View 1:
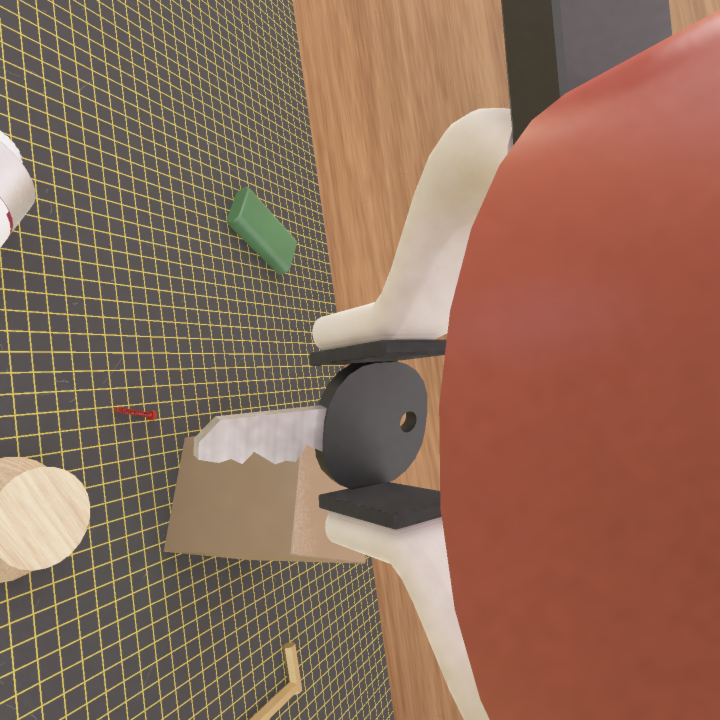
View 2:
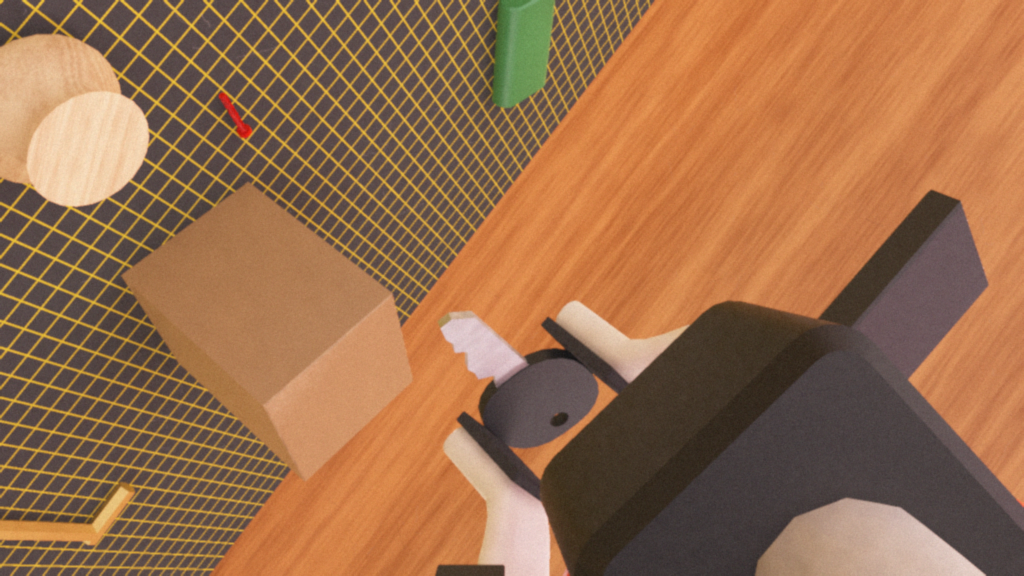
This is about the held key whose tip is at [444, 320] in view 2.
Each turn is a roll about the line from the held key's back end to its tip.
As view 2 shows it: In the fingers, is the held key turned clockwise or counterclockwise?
Clockwise
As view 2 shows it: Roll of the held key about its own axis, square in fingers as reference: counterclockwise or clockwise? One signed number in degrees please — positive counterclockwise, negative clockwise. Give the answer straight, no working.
-15.5
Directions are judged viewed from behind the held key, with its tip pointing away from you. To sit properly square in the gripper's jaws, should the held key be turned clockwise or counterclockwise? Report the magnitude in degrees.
15.5 degrees clockwise
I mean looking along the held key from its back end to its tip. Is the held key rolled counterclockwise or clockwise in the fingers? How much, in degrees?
15.5 degrees counterclockwise
